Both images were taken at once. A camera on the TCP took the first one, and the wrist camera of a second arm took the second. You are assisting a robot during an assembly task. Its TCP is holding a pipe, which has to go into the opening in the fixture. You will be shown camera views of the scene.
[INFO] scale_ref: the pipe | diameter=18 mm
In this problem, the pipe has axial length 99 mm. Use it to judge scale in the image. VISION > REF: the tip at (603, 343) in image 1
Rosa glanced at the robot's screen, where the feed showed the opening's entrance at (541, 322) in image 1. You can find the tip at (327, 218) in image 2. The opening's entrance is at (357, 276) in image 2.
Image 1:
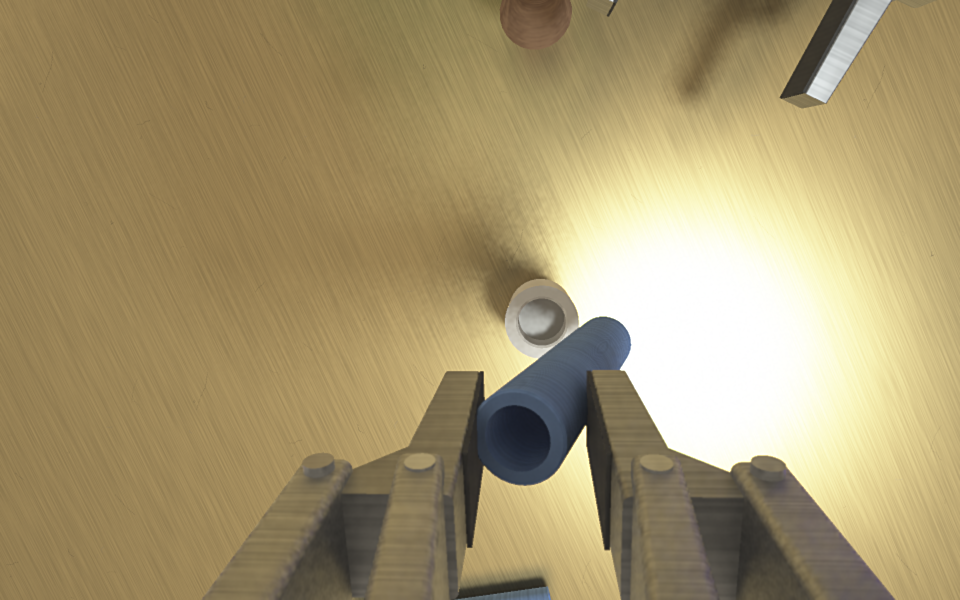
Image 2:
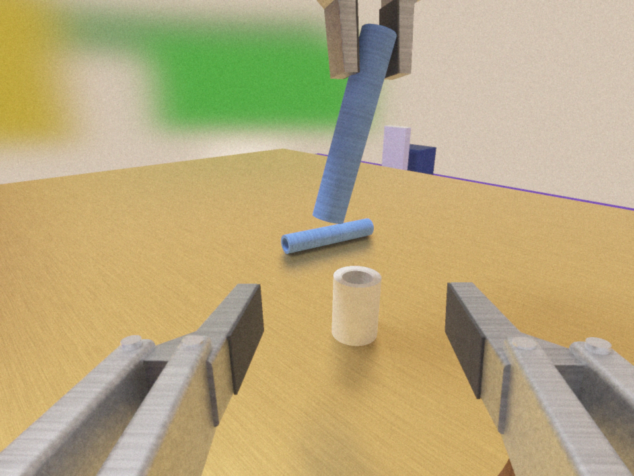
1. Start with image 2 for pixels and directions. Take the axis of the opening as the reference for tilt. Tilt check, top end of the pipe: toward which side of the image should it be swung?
Left

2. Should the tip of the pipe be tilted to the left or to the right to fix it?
The tip should be tilted to the right.

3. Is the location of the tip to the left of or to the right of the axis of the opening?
Left

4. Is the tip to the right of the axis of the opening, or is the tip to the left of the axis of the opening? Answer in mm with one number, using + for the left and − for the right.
18

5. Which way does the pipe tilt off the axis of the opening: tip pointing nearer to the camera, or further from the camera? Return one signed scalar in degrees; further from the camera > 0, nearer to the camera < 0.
-7

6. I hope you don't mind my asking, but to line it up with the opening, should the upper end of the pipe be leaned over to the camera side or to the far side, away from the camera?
Camera side

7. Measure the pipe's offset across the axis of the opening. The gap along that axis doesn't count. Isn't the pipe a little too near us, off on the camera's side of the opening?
Yes
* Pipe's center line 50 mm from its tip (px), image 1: (572, 377)
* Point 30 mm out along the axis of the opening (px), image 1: (543, 334)
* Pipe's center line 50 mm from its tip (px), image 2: (352, 129)
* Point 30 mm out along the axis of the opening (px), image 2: (359, 229)
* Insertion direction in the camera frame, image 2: [-0.01, 0.93, 0.36]
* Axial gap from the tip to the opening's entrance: 38 mm
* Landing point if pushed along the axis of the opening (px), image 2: (326, 280)
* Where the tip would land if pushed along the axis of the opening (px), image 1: (592, 326)

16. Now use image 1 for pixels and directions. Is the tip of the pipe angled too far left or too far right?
Too far right

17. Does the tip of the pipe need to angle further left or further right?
Further left
